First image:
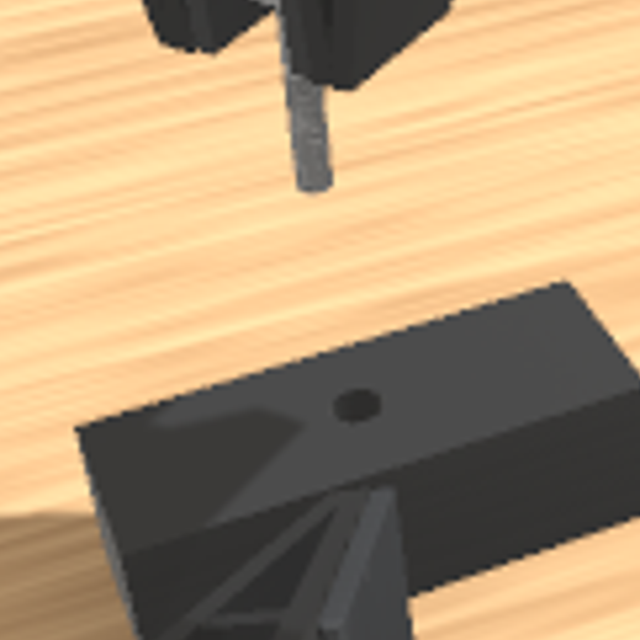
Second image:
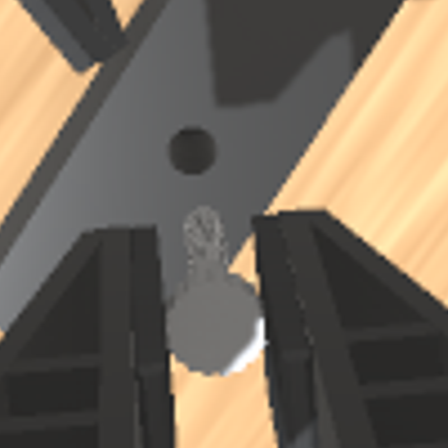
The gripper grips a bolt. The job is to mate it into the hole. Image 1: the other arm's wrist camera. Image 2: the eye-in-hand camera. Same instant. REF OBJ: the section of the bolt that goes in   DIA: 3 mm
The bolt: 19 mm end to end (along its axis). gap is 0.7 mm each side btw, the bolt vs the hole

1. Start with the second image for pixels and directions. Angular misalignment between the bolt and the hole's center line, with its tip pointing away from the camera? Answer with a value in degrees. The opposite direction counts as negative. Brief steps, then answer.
Tip at [203, 225]
10 mm back along its center line: [209, 276]
If it were straight, that would be at [209, 270]
The difference has a component of 5.8 px farther from the camera
At about 12.91 px/mm, that's 5.8 / 12.91 = 0.4 mm
Its rear end leans asin(0.4 / 10) = 2° that way, so its tip points closer to the camera
=> -2
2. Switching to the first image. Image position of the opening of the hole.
[357, 405]
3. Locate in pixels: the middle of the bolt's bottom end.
[315, 185]
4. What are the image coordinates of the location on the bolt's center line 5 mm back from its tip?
[308, 128]
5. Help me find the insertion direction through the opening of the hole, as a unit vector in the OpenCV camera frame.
[0.02, 0.83, 0.55]
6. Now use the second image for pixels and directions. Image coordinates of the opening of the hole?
[192, 151]
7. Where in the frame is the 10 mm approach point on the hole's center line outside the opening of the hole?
[197, 187]
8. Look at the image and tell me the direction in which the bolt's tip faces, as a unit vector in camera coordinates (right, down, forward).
[-0.01, -0.25, 0.97]
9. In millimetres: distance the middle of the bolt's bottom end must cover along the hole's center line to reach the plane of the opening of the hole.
22.7 mm
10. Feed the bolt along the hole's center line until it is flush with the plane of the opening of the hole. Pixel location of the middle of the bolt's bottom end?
[192, 139]
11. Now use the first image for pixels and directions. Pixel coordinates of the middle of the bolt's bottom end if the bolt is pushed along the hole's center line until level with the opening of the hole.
[349, 413]
